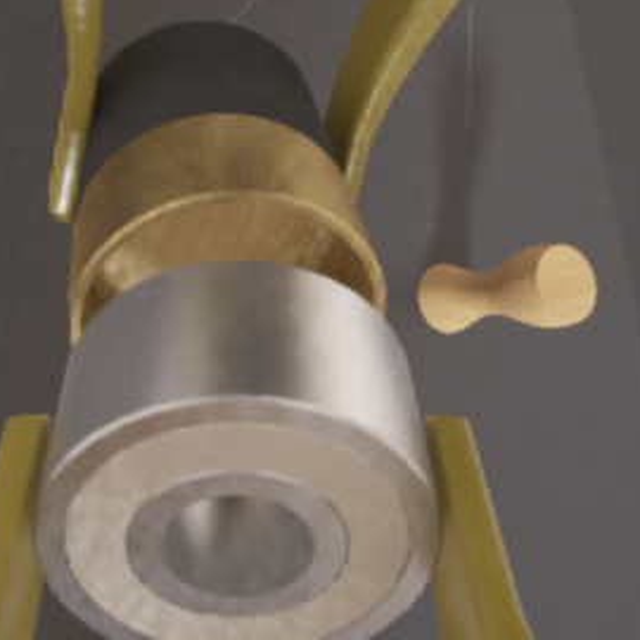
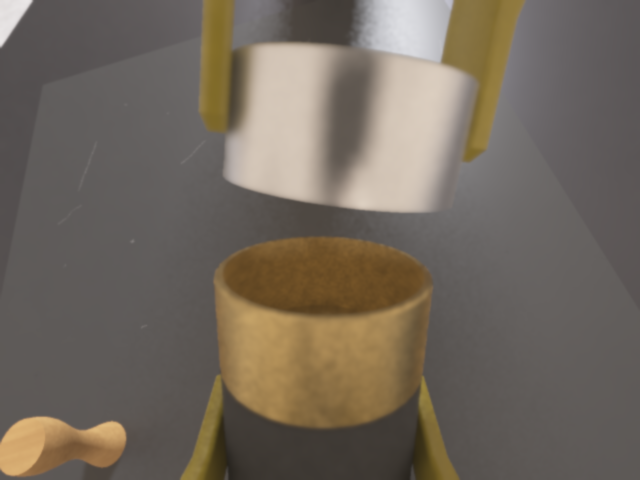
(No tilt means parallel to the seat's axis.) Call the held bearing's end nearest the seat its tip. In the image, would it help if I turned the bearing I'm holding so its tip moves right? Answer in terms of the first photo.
No

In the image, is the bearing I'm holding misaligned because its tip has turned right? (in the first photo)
Yes

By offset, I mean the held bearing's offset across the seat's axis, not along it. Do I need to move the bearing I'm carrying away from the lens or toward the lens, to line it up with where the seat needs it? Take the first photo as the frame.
I need to move it away from the lens.

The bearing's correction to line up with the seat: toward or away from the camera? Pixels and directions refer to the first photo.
Away
